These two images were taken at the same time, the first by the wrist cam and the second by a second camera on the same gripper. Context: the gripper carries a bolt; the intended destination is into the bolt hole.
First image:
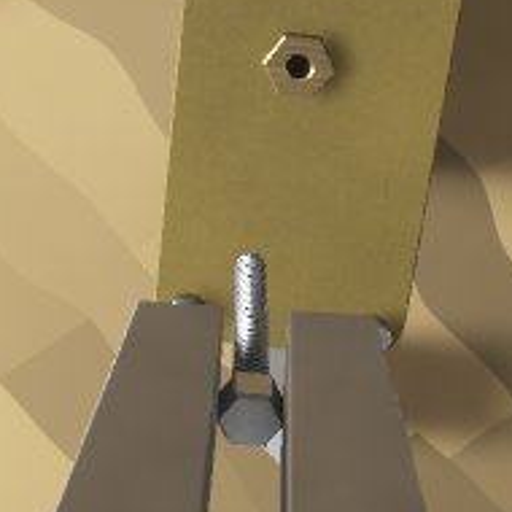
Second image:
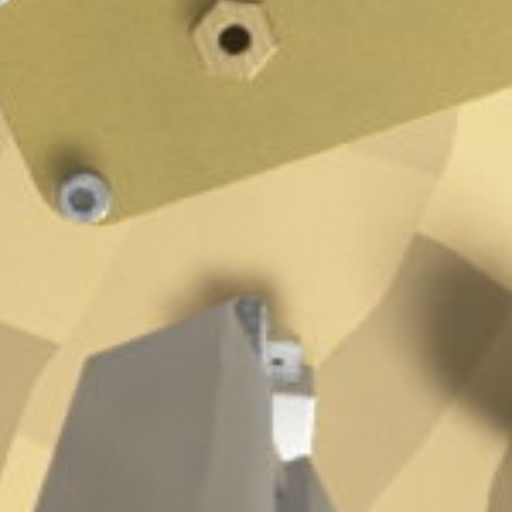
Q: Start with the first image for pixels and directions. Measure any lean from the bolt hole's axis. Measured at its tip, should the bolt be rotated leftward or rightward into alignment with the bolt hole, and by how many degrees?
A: Rightward, 3°
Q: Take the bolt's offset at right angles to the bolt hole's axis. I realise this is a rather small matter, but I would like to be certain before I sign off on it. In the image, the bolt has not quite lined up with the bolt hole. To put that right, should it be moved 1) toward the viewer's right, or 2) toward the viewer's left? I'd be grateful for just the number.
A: 1
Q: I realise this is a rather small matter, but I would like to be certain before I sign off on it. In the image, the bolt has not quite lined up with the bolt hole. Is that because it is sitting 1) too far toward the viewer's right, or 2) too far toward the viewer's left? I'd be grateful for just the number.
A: 2
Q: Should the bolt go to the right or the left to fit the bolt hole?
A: It should go to the right.
